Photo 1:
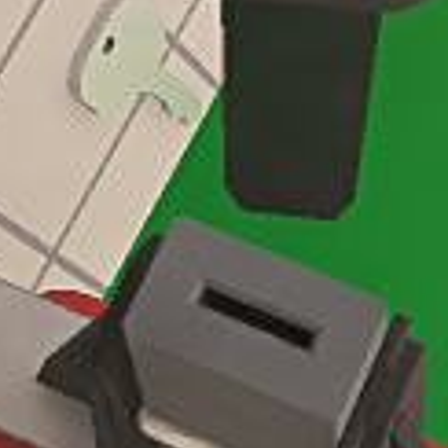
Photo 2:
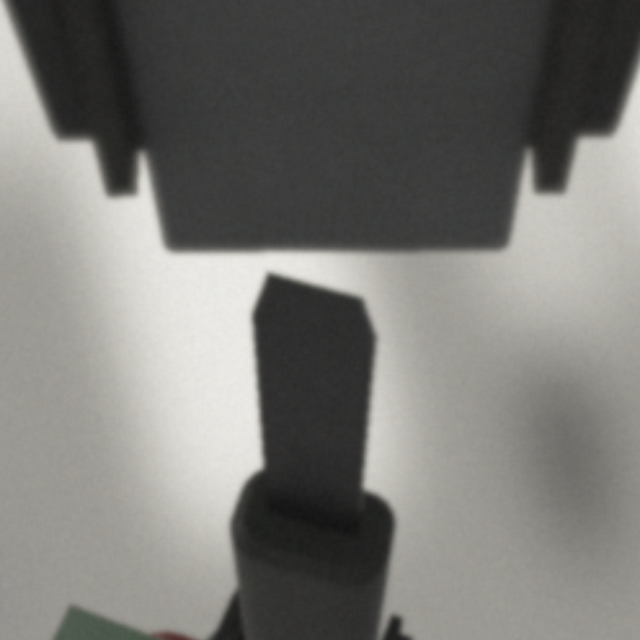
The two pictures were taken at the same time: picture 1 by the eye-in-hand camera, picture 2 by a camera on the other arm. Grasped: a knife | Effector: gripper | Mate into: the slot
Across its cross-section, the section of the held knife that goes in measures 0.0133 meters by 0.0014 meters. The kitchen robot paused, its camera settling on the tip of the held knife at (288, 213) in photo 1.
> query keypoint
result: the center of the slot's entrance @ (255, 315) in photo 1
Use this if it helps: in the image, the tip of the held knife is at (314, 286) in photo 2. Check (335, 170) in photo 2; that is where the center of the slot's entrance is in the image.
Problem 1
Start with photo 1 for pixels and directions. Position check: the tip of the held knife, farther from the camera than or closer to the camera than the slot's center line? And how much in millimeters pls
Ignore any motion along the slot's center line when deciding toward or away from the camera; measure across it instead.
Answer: farther, 3.3 mm
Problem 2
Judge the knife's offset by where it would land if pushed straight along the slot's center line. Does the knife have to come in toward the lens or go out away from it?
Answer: in
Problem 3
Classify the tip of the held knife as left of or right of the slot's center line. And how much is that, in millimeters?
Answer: right, 4.2 mm
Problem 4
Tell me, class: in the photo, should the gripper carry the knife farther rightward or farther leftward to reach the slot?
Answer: It should carry it farther leftward.
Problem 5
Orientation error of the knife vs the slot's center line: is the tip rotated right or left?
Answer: left
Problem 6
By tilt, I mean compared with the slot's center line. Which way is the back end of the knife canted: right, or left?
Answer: It's canted right.
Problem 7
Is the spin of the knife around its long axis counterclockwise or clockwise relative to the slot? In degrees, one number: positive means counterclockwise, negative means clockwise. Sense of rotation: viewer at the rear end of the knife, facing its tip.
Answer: 17
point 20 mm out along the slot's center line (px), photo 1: (251, 262)
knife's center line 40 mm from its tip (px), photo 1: (298, 58)
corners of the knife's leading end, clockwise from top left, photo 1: (242, 204), (335, 215), (334, 221), (241, 211)
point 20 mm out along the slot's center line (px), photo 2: (336, 298)
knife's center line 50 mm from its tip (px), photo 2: (312, 479)
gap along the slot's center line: 26.0 mm
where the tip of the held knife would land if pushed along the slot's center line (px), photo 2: (308, 120)
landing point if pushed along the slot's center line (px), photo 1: (290, 286)
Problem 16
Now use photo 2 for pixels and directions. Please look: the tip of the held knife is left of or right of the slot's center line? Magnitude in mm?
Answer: left, 2.1 mm
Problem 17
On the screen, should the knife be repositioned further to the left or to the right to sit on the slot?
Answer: It should be repositioned further to the right.
